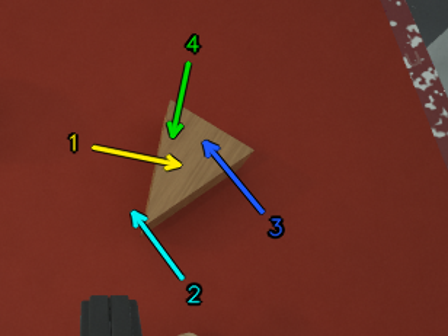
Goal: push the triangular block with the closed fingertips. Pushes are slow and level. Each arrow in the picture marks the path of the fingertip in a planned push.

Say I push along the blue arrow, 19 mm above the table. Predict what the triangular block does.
It slides, and turns counterclockwise by about 40° (seen from above).

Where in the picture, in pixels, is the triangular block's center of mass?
(185, 166)

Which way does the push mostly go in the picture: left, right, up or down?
up
